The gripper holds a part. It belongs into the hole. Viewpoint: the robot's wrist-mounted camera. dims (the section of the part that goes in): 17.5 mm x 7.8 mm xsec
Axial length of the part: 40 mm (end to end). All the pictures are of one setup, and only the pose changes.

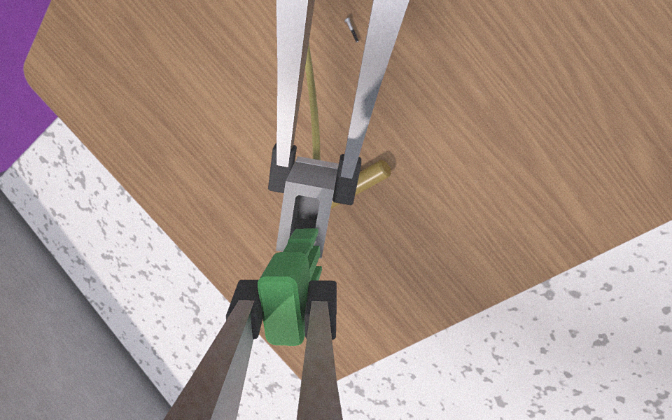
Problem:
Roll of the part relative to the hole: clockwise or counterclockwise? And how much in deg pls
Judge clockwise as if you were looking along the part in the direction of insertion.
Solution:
Counterclockwise, 15°

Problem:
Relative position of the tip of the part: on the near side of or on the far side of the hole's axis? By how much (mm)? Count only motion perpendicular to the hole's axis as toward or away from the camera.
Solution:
Far side, 8.5 mm

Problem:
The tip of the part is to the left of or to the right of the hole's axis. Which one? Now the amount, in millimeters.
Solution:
Right, 4.1 mm

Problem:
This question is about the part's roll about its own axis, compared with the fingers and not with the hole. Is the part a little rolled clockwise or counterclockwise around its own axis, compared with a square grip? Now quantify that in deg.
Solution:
Counterclockwise, 5°

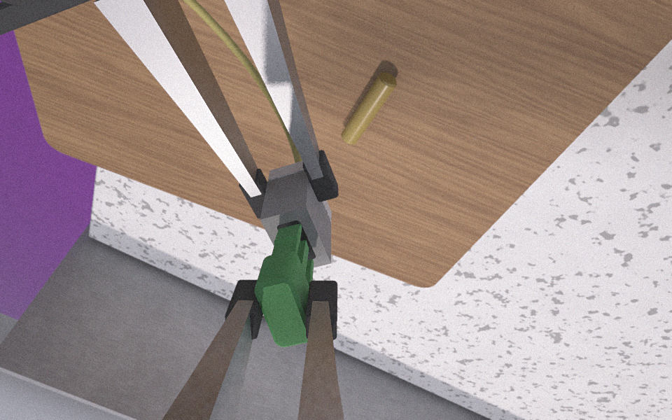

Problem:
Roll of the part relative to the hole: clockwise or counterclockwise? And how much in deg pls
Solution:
Clockwise, 2°

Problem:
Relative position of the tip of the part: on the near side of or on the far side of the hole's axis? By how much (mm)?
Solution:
Far side, 0.1 mm

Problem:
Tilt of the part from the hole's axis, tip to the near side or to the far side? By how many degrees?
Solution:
Far side, 12°

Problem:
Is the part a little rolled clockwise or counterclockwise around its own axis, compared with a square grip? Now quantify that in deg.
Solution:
Counterclockwise, 16°

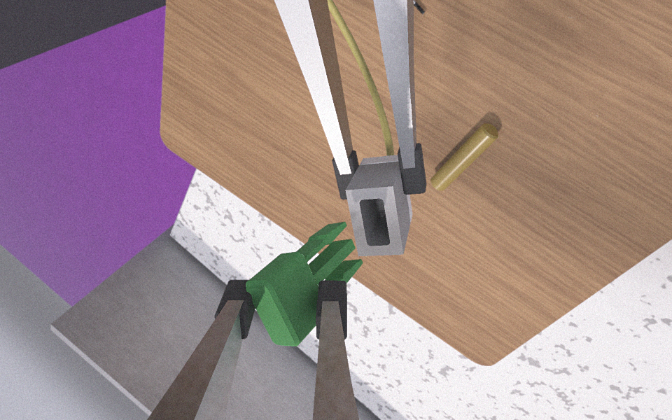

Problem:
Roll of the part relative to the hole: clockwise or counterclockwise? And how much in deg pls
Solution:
Counterclockwise, 14°

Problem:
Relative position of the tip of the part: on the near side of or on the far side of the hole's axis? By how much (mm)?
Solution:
Far side, 5.4 mm

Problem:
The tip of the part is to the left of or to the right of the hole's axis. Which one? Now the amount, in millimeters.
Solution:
Left, 6.6 mm

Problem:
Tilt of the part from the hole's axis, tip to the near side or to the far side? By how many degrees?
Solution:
Near side, 10°

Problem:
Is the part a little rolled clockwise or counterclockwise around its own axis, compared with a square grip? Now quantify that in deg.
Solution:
Counterclockwise, 27°

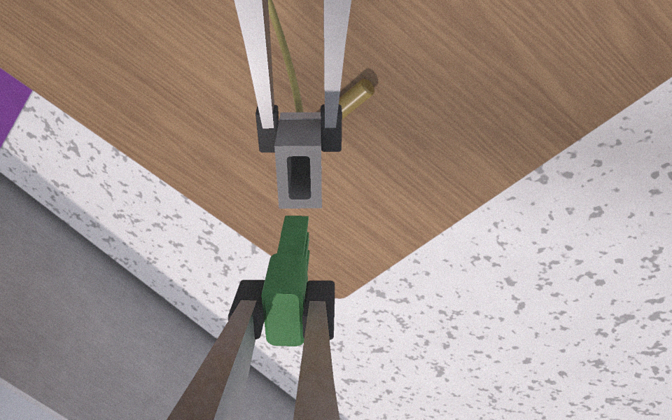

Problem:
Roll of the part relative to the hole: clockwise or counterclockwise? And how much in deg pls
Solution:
0°

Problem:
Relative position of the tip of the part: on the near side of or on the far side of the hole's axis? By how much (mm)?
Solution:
Far side, 9.5 mm

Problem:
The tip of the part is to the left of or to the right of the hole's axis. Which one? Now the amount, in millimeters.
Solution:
Right, 0.8 mm

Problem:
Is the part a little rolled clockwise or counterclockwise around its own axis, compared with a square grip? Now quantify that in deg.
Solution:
0°

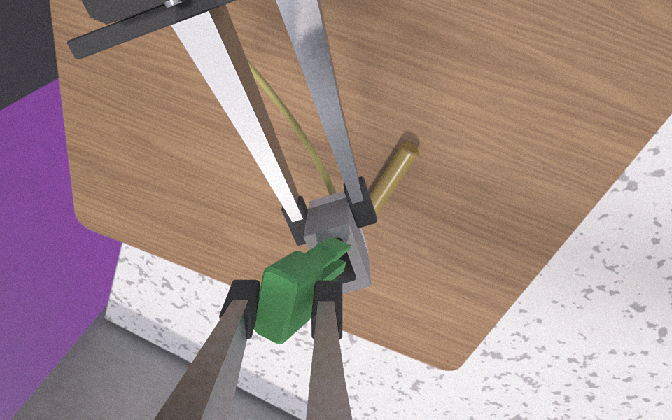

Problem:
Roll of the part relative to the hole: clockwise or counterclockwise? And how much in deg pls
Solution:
Clockwise, 31°

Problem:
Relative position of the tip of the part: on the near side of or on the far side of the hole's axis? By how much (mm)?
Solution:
Near side, 2.4 mm

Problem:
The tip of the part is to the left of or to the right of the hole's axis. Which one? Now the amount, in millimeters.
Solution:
Left, 1.0 mm

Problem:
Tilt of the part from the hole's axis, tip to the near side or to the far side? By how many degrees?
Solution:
Far side, 9°

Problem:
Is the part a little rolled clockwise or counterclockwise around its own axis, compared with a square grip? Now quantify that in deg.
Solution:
Clockwise, 14°
